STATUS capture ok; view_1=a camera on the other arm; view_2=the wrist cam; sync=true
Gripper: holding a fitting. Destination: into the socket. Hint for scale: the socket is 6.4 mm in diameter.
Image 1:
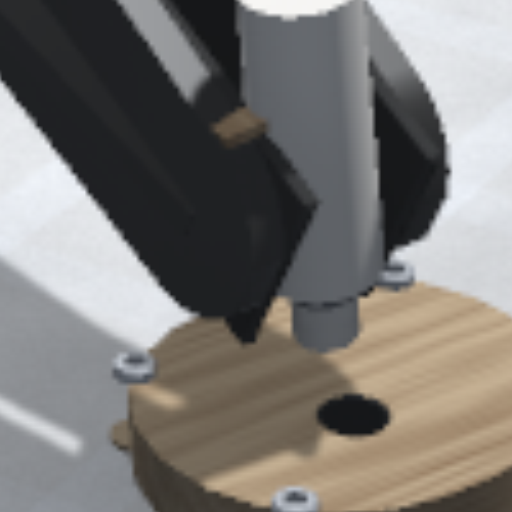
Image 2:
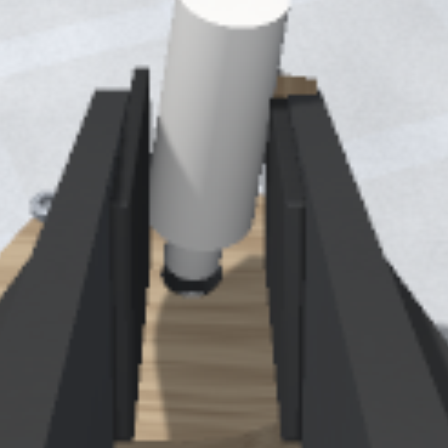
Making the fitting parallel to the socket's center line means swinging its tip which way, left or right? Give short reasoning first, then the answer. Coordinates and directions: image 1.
Tip at [326, 333]
30 mm back along its center line: [303, 46]
If it were straight, that would be at [335, 33]
The difference has a component of 30.5 px left
At about 11.88 px/mm, that's 30.5 / 11.88 = 2.6 mm
Its rear end leans asin(2.6 / 30) = 5° that way, so its tip points right
Answer: left
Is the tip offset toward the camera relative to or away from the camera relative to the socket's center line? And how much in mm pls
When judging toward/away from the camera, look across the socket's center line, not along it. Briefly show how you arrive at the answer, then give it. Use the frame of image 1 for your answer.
Image 1: tip at [326, 333], socket at [353, 415]
Image 2: tip at [191, 259], socket at [192, 273]
Let g be the gap along the axis, d the offset away from image 1's camera, and s the offset to the right in image 1
s ≈ -2.7 mm
In image 1 it looks 7.4 mm out along the axis: 0.83 g + 0.56 d = 7.4
In image 2 it looks 1.5 mm out along the axis: 0.67 g - 0.56 d + 0.48 s = 1.5
Solving: g = 6.8 mm, d = 3.1 mm
Answer: away, 3.1 mm
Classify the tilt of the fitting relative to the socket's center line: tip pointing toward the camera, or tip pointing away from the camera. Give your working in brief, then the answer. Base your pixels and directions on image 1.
If it were straight, the fitting would be seen about 58° from end-on
It's seen about 53° from end-on
Its rear end leans 58 - 53 = 5° toward the camera, so its tip points away from the camera
Answer: away
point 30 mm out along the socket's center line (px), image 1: [364, 123]
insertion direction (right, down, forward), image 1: [0.01, 0.81, 0.59]
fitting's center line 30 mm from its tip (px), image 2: [226, 41]
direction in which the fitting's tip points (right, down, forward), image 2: [-0.11, 0.75, 0.65]
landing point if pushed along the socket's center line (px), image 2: [192, 301]
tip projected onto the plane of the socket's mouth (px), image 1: [325, 395]
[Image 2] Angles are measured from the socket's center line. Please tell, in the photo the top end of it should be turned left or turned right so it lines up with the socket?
left
